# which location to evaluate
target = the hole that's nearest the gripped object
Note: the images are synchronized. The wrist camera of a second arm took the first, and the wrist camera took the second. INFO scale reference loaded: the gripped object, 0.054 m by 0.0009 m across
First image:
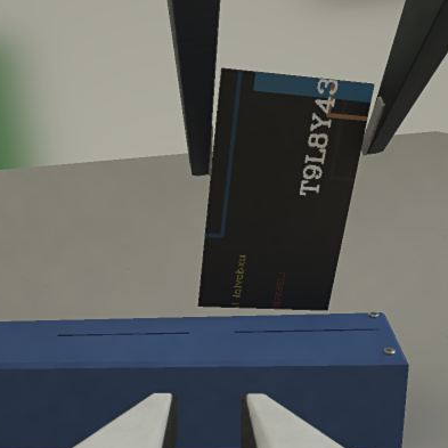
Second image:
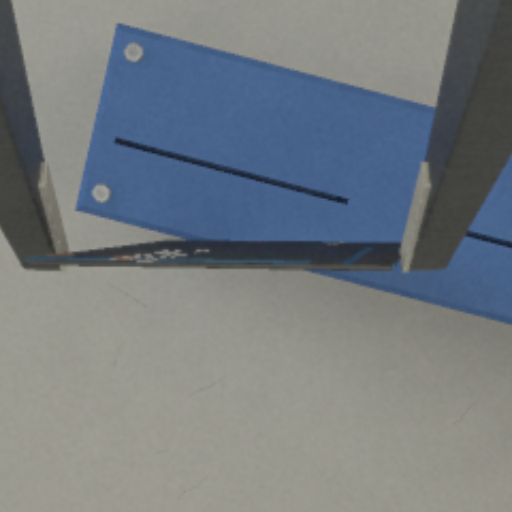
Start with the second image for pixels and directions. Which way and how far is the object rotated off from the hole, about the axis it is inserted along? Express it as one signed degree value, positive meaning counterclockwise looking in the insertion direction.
+15°
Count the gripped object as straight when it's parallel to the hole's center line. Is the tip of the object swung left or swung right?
It's swung right.
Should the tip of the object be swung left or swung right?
It should be swung left.
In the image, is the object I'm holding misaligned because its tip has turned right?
Yes
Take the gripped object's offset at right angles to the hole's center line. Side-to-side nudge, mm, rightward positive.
-12.2 mm
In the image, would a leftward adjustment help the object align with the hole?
Yes
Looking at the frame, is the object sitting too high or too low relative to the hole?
Too low
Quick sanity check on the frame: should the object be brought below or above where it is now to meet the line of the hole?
Above
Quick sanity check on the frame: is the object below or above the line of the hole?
Below
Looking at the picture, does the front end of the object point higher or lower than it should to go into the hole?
lower
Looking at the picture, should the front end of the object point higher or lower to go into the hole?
higher
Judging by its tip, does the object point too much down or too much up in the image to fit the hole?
down
